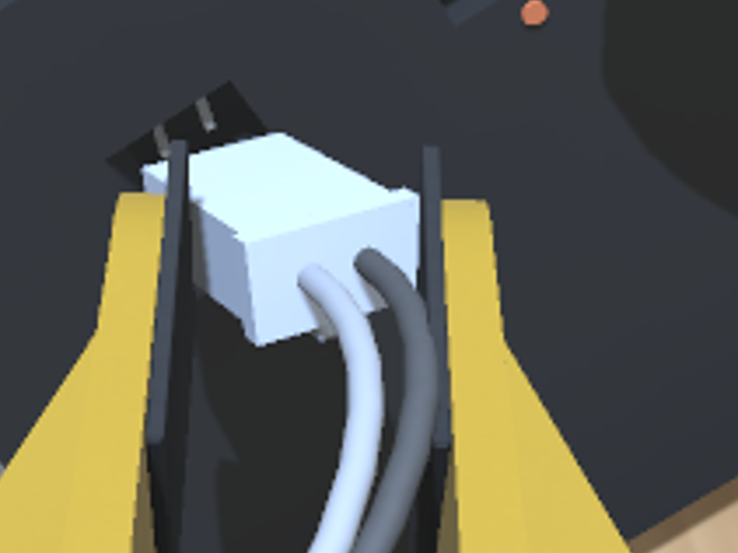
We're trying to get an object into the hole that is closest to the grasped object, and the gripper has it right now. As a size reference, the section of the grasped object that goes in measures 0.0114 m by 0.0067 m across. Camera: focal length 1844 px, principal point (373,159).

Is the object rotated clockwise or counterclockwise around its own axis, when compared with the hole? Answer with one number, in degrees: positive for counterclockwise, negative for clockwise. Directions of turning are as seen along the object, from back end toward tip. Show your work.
Across its tip, its midline runs from (210,148) to (221,231)
Matched to the hole, that would run from (191,159) to (240,220)
So it's rolled about 30° clockwise
So: -30
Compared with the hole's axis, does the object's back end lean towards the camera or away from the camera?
towards
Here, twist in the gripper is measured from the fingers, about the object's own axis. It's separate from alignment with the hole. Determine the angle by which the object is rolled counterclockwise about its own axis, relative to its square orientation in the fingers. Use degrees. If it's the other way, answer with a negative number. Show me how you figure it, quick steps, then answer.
Across its tip, its midline runs from (210,148) to (221,231)
Square in the fingers, that would run from (216,147) to (215,232)
So it's rolled about 8° counterclockwise
So: 8
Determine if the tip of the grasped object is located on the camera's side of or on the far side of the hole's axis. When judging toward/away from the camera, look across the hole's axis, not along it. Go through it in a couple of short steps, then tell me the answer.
Tip at (216,190), hole at (191,150)
Gap along the axis ≈ 7.7 mm
Pushed straight in, it lands at (198,136)
Its miss has a component of 10.7 px towards the camera
Scale that way ≈ 10.5 px/mm
Offset = 10.7 / 10.5 = 1.0 mm
So: camera's side
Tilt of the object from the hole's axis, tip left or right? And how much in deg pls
17° left
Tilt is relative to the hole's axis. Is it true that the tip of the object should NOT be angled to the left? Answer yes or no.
yes
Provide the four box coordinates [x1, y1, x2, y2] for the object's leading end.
[140, 131, 288, 250]
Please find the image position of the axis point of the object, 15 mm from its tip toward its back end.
(303,246)
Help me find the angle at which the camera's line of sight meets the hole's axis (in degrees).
34
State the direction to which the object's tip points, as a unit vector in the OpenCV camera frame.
[-0.47, -0.24, 0.85]
